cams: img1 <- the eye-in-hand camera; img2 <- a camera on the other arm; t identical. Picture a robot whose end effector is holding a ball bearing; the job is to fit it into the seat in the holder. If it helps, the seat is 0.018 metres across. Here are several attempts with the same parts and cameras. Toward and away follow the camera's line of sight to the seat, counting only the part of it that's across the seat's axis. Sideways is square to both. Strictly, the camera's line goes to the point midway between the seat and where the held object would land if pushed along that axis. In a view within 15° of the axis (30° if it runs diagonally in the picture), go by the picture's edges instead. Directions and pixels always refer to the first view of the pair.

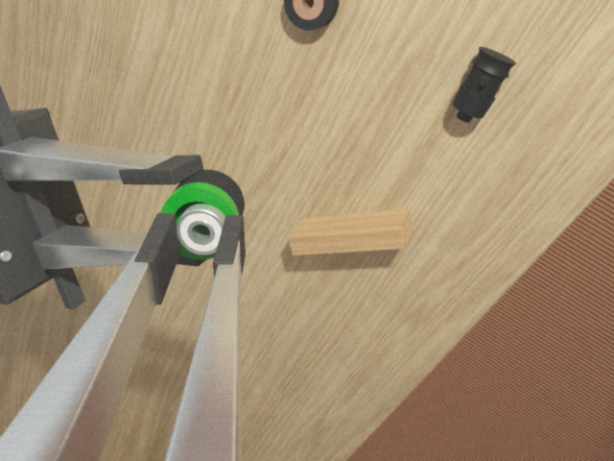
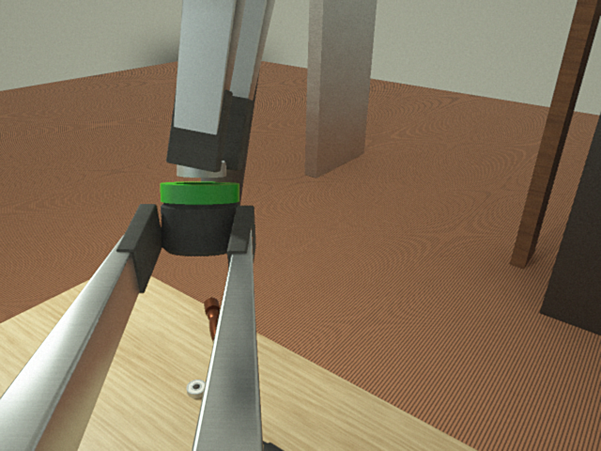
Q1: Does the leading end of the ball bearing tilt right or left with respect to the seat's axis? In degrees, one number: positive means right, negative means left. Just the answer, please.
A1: 2
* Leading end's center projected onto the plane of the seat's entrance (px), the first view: [205, 223]
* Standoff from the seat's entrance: 2.6 mm

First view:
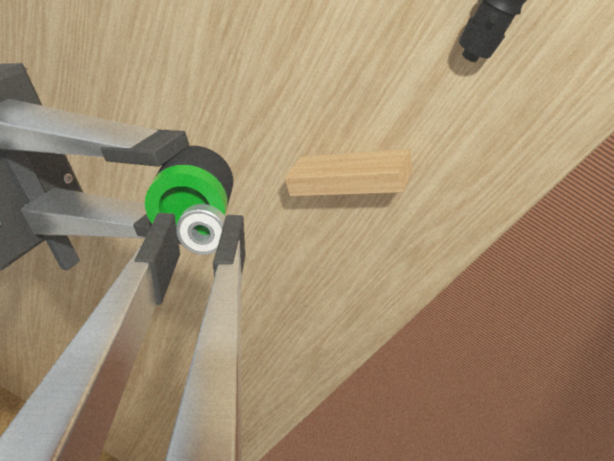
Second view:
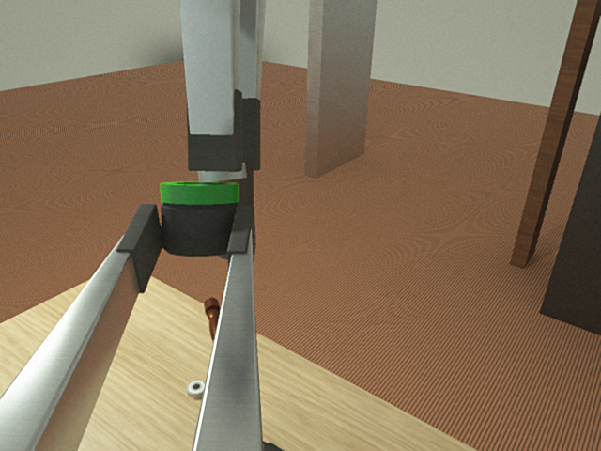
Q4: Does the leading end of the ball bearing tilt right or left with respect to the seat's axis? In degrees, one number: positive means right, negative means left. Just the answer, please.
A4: 4
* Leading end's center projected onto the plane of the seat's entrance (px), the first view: [205, 224]
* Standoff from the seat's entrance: 1.2 mm
